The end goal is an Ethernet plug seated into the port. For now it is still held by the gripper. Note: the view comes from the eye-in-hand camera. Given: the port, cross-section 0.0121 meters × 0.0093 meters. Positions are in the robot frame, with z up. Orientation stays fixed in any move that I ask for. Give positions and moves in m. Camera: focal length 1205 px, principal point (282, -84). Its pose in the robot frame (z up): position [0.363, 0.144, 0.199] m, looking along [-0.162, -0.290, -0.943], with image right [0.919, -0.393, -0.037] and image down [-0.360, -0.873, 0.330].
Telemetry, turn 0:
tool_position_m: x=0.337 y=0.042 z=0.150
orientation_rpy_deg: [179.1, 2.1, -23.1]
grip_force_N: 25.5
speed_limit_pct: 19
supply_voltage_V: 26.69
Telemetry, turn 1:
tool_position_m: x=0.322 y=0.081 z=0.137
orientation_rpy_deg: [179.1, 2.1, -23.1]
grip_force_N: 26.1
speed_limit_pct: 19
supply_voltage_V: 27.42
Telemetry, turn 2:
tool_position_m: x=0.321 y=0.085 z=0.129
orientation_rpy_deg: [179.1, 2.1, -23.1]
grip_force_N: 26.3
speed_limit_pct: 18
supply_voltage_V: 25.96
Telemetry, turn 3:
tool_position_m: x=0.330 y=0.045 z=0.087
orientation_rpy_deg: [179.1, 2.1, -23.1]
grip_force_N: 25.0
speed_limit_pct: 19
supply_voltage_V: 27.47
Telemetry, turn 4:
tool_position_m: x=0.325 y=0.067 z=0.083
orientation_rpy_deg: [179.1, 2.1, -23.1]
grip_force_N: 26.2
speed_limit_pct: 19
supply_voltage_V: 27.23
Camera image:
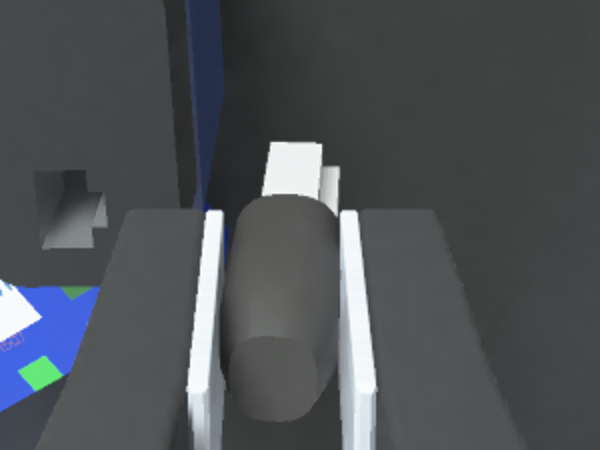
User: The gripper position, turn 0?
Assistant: x=0.337 y=0.042 z=0.150
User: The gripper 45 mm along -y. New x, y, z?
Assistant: x=0.325 y=0.022 z=0.083
